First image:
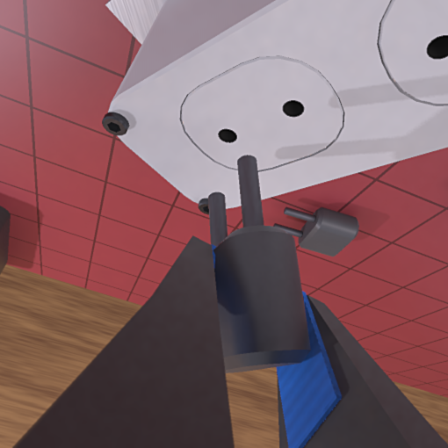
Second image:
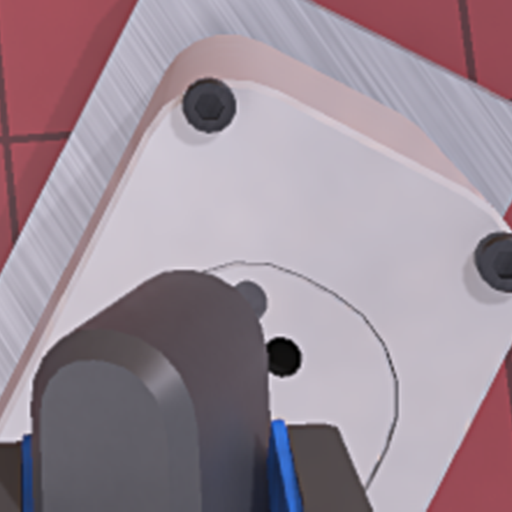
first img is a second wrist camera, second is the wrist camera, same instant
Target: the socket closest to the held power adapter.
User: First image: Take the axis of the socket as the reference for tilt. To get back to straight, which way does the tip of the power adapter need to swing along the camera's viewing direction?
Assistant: Away from the camera

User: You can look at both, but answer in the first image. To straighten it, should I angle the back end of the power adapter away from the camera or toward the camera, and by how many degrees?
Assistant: Toward the camera, 10 degrees

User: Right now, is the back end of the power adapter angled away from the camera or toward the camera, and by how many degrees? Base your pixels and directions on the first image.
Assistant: Away from the camera, 10 degrees

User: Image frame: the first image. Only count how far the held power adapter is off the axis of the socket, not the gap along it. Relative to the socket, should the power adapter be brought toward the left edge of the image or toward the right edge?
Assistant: It should be brought toward the right edge.

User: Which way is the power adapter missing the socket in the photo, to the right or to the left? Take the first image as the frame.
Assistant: It's missing it to the left.

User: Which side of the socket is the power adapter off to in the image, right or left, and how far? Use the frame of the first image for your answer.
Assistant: Left, 3.9 mm

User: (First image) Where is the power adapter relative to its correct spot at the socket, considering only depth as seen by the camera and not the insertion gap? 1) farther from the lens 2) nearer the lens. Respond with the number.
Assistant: 1

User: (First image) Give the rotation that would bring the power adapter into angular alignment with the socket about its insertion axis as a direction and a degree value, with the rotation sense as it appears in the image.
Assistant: clockwise 30 deg

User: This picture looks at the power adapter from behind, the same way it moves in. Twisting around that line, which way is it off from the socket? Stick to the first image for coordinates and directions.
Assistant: Counterclockwise.

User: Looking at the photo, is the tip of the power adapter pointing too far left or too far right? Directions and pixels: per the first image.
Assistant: It's pointing too far left.
